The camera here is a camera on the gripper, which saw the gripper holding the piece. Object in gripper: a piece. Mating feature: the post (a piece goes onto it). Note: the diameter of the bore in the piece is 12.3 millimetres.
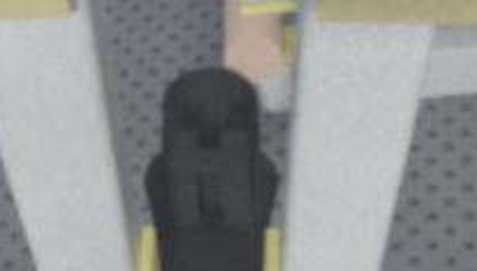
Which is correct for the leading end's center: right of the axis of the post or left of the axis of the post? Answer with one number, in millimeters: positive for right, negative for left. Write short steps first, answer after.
Leading end at x=210, y=105, post at x=253, y=60
Gap along the axis ≈ 2.7 mm
Pushed straight on, it lands at x=210, y=96
Its miss has a component of 42.6 px left
Scale that way ≈ 4.77 px/mm
Offset = 42.6 / 4.77 = 8.9 mm
Final answer: -8.9

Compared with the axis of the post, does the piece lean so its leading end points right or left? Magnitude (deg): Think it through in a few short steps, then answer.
Leading end at x=210, y=105
30 mm back along its center line: x=211, y=215
If it were straight, that would be at x=208, y=215
The difference has a component of 4.0 px right
At about 5.1 px/mm, that's 4.0 / 5.1 = 0.8 mm
Its back end leans asin(0.8 / 30) = 2° that way, so its leading end points left
Final answer: left, 2°

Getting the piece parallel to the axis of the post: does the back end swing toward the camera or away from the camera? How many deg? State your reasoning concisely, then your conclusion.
Leading end at x=210, y=105
30 mm back along its center line: x=211, y=215
If it were straight, that would be at x=208, y=215
The difference has a component of 0.6 px toward the camera
At about 3.33 px/mm, that's 0.6 / 3.33 = 0.2 mm
Its back end leans asin(0.2 / 30) = 0° that way
Final answer: 0°

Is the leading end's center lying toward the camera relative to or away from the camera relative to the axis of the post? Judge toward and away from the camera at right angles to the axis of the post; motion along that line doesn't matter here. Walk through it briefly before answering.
Leading end at x=210, y=105, post at x=253, y=60
Gap along the axis ≈ 2.7 mm
Pushed straight on, it lands at x=210, y=96
Its miss has a component of 36.1 px away from the camera
Scale that way ≈ 3.76 px/mm
Offset = 36.1 / 3.76 = 9.6 mm
Final answer: away
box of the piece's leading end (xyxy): [162, 67, 258, 140]
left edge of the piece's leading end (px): x=162, y=106
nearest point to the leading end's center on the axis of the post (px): x=253, y=70
